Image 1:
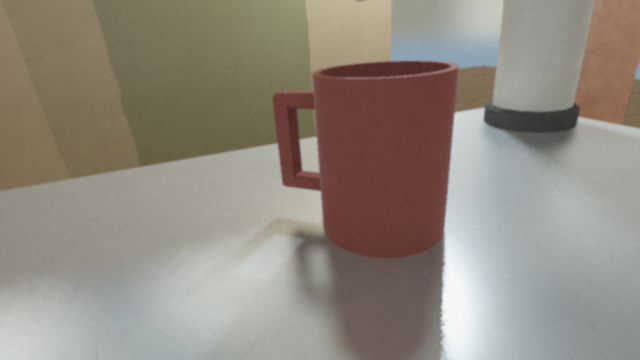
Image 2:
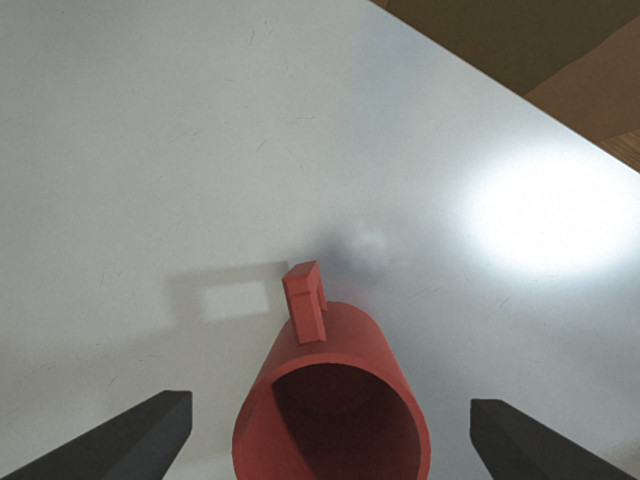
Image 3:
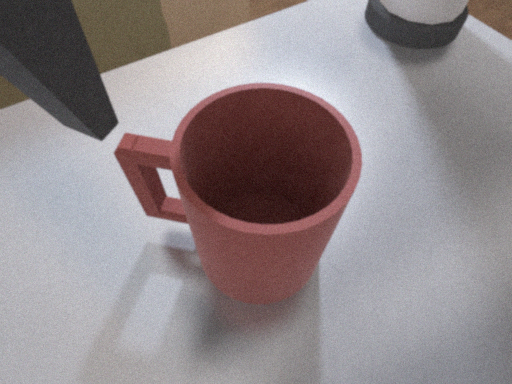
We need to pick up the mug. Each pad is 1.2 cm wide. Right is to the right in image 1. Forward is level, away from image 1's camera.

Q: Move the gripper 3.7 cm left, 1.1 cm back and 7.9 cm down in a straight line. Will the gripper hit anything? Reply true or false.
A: false
